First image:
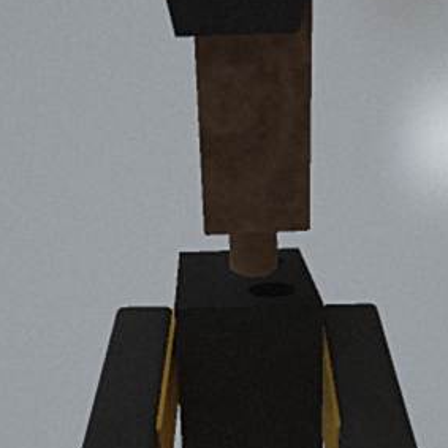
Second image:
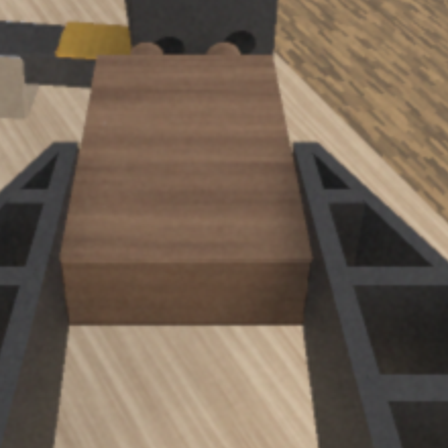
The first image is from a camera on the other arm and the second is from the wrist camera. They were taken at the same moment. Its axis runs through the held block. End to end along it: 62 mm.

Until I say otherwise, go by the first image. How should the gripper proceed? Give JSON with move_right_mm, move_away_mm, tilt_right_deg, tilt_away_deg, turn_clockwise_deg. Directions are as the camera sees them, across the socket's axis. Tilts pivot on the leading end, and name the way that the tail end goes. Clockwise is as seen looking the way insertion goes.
{"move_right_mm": 3.0, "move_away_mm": 5.9, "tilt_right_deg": 0, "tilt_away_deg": 9, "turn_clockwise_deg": 0}
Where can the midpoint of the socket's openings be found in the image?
(267, 274)
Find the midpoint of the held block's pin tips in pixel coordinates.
(250, 247)
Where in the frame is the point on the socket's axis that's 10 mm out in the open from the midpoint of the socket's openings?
(266, 221)
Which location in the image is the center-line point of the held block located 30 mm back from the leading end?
(246, 72)
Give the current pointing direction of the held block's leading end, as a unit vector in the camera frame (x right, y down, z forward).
[0.03, 0.90, 0.44]
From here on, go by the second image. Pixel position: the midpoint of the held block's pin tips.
(184, 55)
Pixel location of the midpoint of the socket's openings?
(203, 47)
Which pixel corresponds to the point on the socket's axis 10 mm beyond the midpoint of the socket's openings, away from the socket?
(211, 72)
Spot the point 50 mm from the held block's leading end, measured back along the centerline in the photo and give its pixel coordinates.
(185, 231)
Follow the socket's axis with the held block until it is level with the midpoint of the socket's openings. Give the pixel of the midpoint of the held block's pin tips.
(180, 38)
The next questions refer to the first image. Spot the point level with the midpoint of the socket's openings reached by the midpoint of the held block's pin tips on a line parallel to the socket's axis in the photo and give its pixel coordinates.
(251, 284)
